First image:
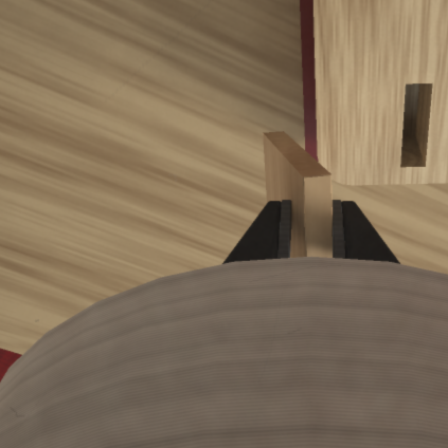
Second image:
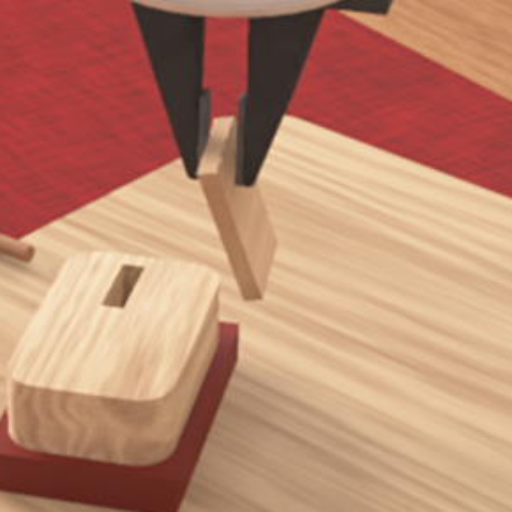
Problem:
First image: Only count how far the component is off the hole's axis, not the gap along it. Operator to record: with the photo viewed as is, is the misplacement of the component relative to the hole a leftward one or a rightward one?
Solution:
Leftward
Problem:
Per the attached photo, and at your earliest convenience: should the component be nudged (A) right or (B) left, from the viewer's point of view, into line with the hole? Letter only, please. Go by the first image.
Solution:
A
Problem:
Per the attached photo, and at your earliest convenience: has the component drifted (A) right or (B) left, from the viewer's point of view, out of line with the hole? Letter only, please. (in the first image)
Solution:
B
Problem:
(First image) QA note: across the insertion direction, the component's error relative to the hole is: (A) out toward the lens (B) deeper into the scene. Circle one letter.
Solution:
B
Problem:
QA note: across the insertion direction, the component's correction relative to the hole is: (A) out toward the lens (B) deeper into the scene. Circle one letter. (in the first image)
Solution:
A
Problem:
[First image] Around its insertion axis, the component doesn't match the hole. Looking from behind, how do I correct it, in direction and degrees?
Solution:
Counter-clockwise by 2°
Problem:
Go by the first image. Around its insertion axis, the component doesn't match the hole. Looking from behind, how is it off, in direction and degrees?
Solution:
Clockwise by 2°
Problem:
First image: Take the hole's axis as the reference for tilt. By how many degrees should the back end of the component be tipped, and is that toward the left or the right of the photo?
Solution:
15°, toward the left.
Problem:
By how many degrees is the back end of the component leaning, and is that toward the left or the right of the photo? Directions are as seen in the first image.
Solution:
15°, toward the right.
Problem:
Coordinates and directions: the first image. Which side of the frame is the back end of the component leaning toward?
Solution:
Right
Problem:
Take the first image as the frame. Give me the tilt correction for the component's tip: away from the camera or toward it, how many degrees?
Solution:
Toward the camera, 15°
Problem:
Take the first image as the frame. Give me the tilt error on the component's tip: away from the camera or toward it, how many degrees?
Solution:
Away from the camera, 15°
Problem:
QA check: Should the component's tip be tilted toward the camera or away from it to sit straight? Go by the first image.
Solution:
The tip should be tilted 15° toward the camera.
